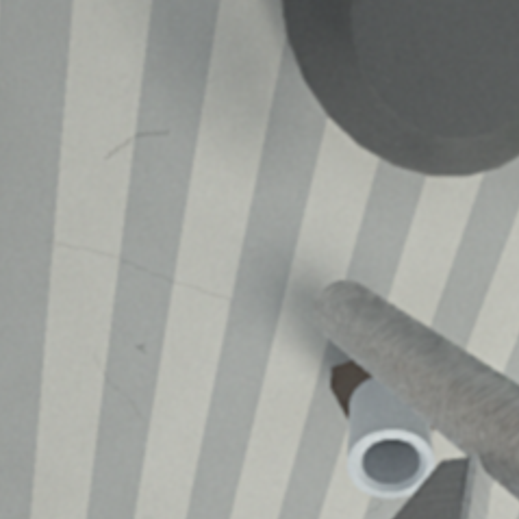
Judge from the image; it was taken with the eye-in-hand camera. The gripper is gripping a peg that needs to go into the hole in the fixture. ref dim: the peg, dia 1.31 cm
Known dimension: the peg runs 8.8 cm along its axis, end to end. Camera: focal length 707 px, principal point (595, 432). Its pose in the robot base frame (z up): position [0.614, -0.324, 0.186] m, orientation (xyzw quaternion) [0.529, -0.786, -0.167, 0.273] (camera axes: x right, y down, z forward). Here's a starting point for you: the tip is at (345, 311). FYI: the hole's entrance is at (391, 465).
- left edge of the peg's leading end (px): (313, 312)
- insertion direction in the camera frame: [-0.25, -0.55, 0.80]
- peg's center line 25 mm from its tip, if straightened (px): (341, 368)
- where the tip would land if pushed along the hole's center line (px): (345, 305)
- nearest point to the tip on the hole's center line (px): (391, 471)
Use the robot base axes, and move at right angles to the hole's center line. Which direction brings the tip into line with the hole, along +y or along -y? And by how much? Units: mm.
11 mm +y
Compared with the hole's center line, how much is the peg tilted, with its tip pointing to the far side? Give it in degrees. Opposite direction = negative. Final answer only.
9.1
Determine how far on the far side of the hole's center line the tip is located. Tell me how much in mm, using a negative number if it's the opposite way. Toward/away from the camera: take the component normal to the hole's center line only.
-42
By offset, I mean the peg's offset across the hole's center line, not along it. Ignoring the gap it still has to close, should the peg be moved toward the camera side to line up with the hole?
No
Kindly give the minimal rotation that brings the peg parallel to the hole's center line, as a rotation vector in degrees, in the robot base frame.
[-23, 2, 0]
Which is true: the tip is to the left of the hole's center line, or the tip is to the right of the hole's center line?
left
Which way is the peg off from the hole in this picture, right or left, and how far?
Left, 10 mm
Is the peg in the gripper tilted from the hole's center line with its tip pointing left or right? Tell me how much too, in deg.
21.3° left
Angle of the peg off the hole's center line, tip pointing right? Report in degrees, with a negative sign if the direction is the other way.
-21.3
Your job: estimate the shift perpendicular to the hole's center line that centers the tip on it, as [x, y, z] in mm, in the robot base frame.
[-41.8, 10.5, 0.0]
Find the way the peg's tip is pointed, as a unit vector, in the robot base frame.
[0.04, 0.39, -0.92]
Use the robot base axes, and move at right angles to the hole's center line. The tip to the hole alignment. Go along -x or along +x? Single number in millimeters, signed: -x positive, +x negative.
42
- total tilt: 23.1°
